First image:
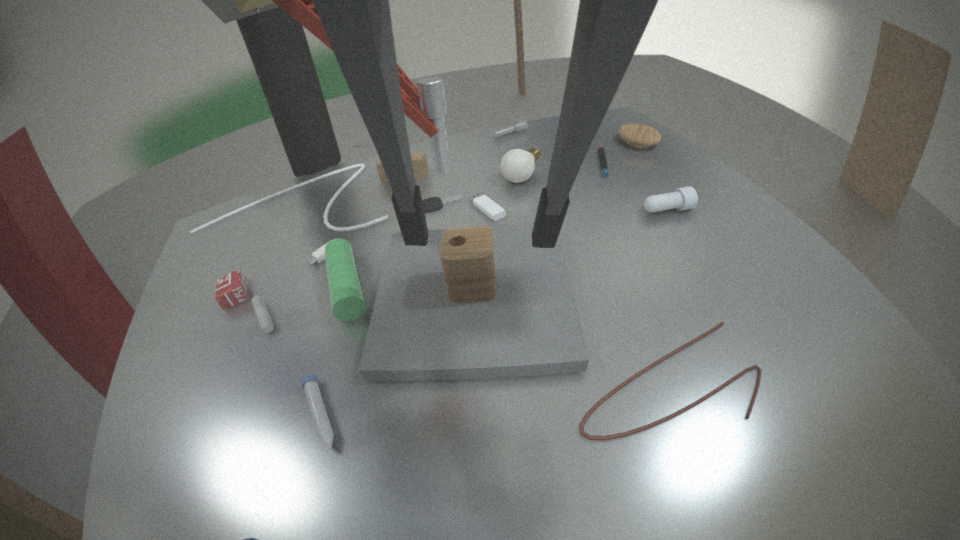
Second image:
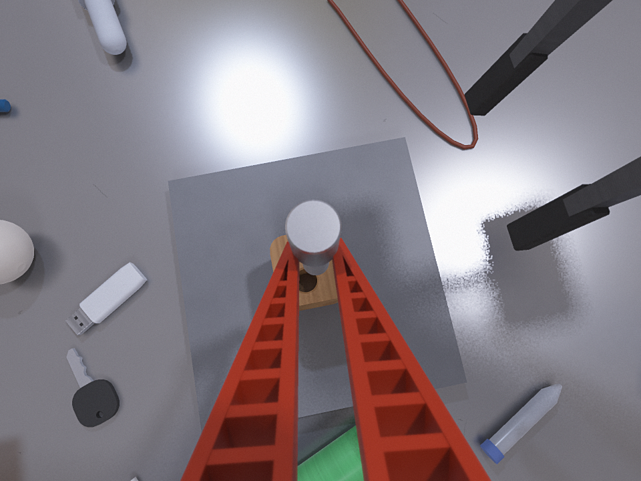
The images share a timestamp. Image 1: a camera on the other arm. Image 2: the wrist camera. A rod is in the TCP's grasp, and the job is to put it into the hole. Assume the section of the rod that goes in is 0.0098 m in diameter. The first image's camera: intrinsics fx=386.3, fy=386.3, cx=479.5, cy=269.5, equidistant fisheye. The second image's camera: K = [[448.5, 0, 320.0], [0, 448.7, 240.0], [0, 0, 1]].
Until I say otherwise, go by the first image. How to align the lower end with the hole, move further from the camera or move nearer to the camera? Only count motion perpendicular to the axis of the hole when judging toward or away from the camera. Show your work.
Lower end at (443, 169), hole at (457, 240)
Gap along the axis ≈ 59.4 mm
Pushed straight in, it lands at (455, 245)
Its miss has a component of 4.7 px nearer to the camera
Scale that way ≈ 0.88 px/mm
Offset = 4.7 / 0.88 = 5.3 mm
Answer: Further
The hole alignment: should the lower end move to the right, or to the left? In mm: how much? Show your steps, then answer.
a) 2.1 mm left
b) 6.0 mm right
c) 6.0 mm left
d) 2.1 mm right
Lower end at (443, 169), hole at (457, 240)
Gap along the axis ≈ 59.4 mm
Pushed straight in, it lands at (455, 245)
Its miss has a component of 3.0 px to the left
Scale that way ≈ 1.43 px/mm
Offset = 3.0 / 1.43 = 2.1 mm
Answer: d
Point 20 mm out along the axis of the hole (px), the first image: (453, 216)
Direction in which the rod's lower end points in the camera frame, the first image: [0.08, 0.73, 0.68]
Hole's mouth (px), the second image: (305, 280)
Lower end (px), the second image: (315, 262)
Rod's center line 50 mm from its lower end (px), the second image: (313, 231)
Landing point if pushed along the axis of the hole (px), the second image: (317, 280)
